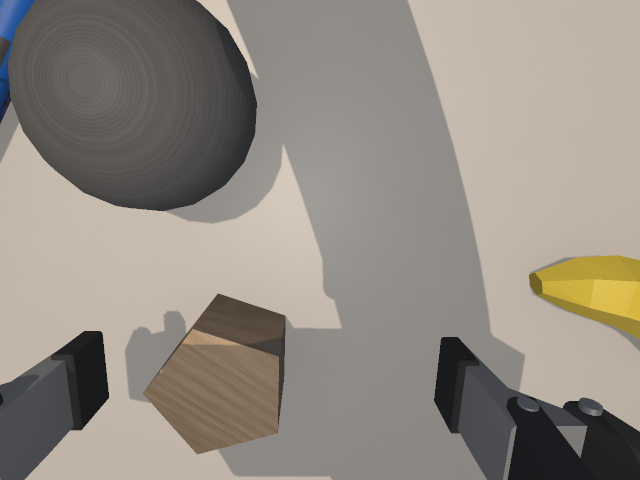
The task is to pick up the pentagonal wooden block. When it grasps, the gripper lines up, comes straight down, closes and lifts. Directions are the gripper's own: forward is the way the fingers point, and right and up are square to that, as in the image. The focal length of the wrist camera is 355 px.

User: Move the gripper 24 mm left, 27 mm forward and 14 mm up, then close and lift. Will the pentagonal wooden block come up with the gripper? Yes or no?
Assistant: No

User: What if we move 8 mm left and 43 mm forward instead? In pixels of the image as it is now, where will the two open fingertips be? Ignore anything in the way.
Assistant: (142, 311) and (386, 315)

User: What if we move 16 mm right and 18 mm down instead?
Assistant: (160, 413) and (477, 416)

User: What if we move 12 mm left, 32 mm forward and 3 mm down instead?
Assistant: (121, 328) and (383, 333)

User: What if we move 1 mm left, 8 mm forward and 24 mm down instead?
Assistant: (123, 412) and (421, 415)

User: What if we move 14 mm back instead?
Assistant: (79, 392) and (453, 396)

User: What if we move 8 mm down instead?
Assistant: (108, 386) and (434, 389)

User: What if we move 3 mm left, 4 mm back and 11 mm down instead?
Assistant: (93, 402) and (428, 405)
